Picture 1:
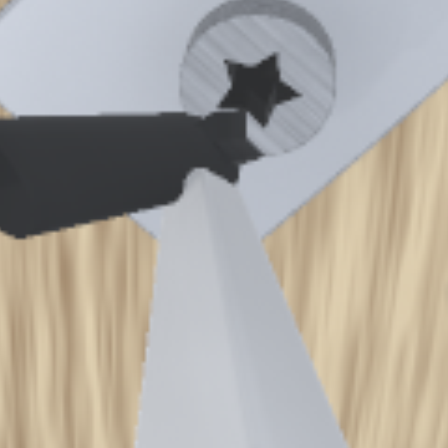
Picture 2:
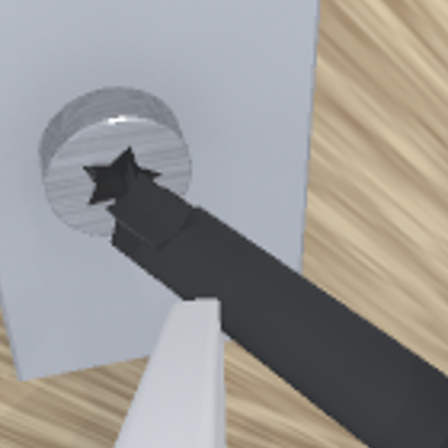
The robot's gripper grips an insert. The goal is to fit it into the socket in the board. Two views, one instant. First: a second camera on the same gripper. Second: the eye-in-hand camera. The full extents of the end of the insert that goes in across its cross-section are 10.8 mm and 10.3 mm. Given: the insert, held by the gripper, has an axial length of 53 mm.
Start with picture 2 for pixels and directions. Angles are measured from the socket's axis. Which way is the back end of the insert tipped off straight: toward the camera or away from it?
The back end is tipped away from the camera.
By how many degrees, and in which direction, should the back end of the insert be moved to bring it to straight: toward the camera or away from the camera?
7°, toward the camera
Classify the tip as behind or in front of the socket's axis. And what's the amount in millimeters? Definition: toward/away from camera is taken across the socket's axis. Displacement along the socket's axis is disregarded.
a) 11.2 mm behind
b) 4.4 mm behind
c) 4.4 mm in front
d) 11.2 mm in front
c
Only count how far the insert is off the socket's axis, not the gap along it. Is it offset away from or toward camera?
Toward
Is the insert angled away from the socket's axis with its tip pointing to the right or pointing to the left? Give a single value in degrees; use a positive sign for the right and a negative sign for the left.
-30
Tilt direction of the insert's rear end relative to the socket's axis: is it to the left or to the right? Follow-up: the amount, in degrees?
right, 30°
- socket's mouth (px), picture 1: (257, 89)
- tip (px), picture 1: (227, 147)
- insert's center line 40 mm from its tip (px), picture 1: (64, 168)
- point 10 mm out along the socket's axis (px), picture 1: (253, 121)
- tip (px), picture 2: (133, 207)
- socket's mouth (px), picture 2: (119, 180)
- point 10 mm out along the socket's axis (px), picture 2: (131, 225)
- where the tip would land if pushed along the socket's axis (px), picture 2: (118, 156)
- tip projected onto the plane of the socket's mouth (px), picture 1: (233, 108)
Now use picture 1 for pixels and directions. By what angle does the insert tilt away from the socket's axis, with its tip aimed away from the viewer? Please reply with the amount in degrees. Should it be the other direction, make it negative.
21
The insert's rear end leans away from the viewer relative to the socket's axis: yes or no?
no
